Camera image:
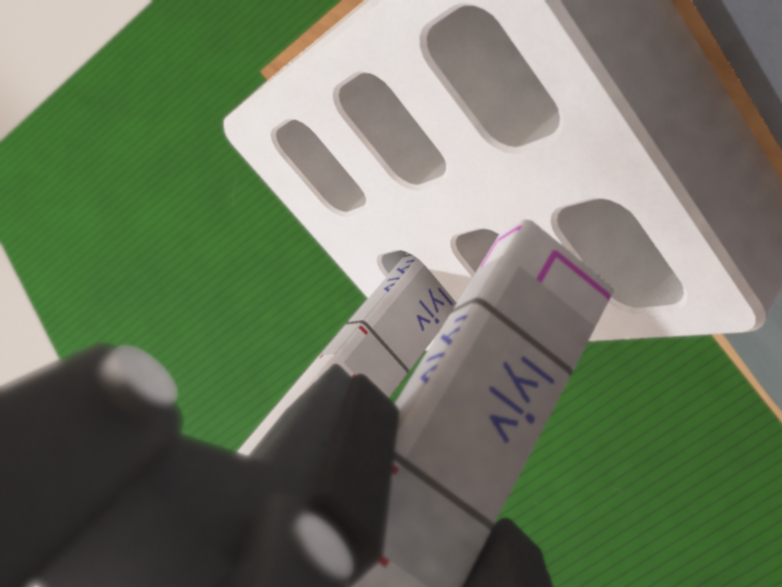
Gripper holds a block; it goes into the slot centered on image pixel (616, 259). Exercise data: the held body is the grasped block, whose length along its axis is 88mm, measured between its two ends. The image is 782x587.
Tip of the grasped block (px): (556, 261)
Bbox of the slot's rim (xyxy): [554, 202, 682, 310]
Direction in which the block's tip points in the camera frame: [0.51, -0.76, 0.40]
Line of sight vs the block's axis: 58 deg
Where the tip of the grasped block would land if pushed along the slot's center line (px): (621, 170)
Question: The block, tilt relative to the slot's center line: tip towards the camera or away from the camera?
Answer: Towards
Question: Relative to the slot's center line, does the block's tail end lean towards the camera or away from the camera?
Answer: Away
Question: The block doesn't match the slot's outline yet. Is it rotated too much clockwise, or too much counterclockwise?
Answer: It's rotated too much counterclockwise.
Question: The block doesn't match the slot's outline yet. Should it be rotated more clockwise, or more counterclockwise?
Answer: It should be rotated more clockwise.
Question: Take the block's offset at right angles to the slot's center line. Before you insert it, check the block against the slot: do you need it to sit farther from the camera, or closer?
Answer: Farther
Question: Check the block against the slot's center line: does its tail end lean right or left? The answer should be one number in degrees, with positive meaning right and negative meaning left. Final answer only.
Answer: 5
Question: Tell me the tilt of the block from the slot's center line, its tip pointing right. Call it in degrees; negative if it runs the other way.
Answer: -5
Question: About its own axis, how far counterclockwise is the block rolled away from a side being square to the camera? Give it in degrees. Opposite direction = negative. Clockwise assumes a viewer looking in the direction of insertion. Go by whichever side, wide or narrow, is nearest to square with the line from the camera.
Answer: -20
